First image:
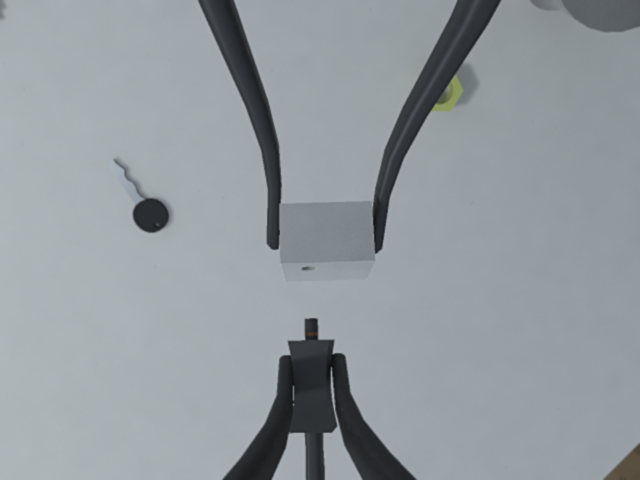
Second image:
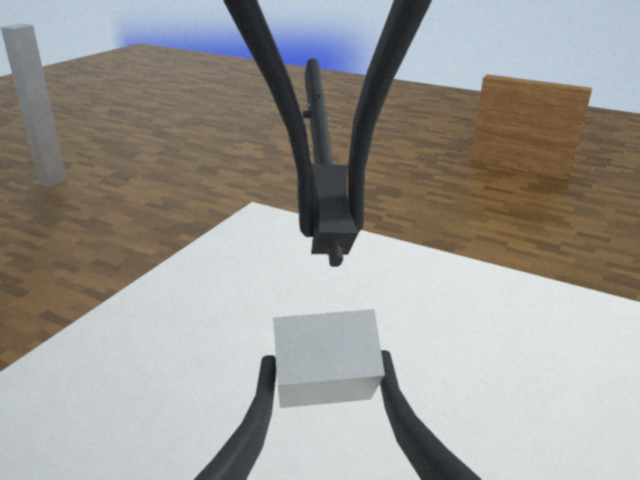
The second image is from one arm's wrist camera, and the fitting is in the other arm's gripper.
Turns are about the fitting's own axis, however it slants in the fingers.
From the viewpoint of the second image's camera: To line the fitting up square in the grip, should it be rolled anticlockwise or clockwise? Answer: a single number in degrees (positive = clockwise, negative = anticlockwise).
-10
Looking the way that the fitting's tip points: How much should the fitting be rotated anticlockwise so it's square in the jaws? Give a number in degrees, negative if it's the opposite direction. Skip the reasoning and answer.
-10
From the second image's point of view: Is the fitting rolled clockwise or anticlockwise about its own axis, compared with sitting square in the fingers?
Clockwise
